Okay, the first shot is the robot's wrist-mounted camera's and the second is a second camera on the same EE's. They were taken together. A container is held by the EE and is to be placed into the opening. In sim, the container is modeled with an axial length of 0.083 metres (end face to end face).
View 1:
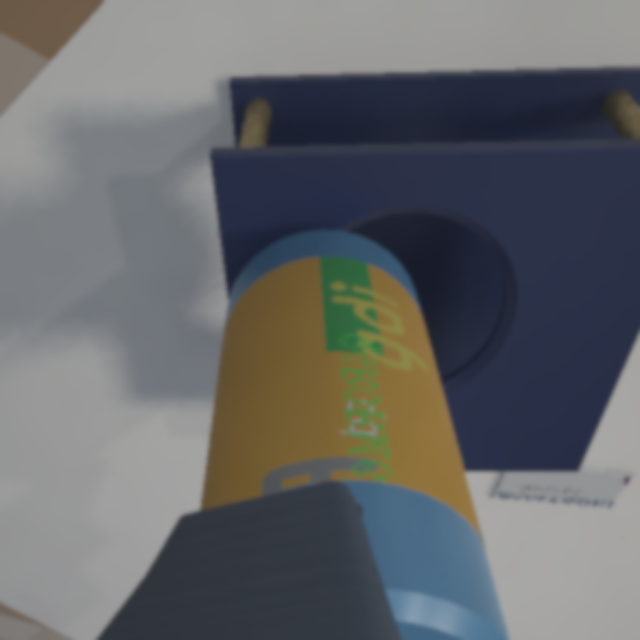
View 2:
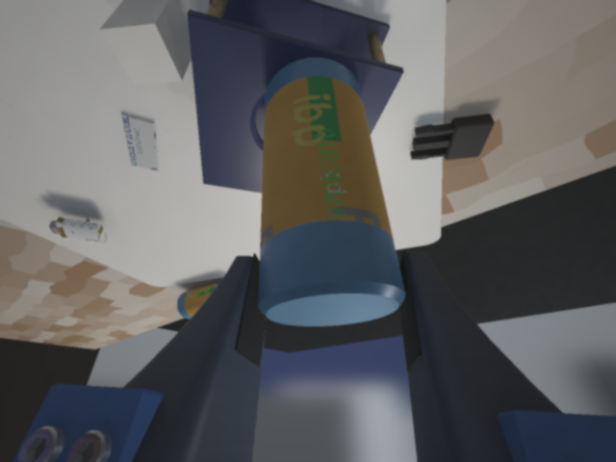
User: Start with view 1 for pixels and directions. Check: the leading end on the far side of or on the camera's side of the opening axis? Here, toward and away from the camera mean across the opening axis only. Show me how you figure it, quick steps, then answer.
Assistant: View 1: leading end at (321, 321), opening at (401, 319)
View 2: leading end at (312, 102), opening at (301, 130)
Let g be the gap along the axis, d the offset away from view 1's camera, and s the offset to the right in view 1
s ≈ -15.8 mm
In view 1 it looks -2.2 mm out along the axis: 0.56 g + 0.83 d + 0.08 s = -2.2
In view 2 it looks -10.6 mm out along the axis: 0.62 g - 0.08 d + 0.78 s = -10.6
Solving: g = 2.4 mm, d = -2.8 mm
Answer: Camera's side
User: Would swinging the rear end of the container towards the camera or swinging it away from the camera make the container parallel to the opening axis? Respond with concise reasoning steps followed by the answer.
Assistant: Leading end at (321, 321)
30 mm back along its center line: (327, 414)
If it were straight, that would be at (321, 424)
The difference has a component of 8.7 px towards the camera
At about 4.5 px/mm, that's 8.7 / 4.5 = 1.9 mm
Its rear end leans asin(1.9 / 30) = 4° that way, so its leading end points away from the camera
Answer: Away
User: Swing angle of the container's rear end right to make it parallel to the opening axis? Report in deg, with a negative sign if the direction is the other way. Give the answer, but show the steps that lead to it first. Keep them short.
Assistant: Leading end at (321, 321)
30 mm back along its center line: (327, 414)
If it were straight, that would be at (321, 424)
The difference has a component of 7.8 px right
At about 5.93 px/mm, that's 7.8 / 5.93 = 1.3 mm
Its rear end leans asin(1.3 / 30) = 2° that way, so its leading end points left
Answer: -2
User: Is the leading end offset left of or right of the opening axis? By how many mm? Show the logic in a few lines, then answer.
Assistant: Leading end at (321, 321), opening at (401, 319)
Gap along the axis ≈ 2.4 mm
Pushed straight in, it lands at (321, 314)
Its miss has a component of 78.9 px left
Scale that way ≈ 5.0 px/mm
Offset = 78.9 / 5.0 = 15.8 mm
Answer: 15.8 mm left
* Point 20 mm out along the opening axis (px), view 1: (409, 382)
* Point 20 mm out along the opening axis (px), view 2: (300, 162)
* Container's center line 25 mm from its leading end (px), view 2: (316, 148)
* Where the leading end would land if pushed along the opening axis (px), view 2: (312, 99)
